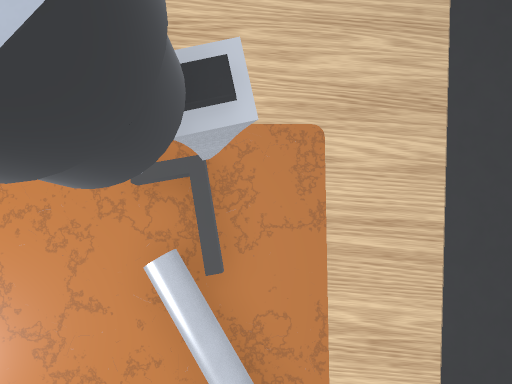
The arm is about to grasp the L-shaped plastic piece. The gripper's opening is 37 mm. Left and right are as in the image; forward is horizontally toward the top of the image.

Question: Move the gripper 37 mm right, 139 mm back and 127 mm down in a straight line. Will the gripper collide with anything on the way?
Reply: Yes.
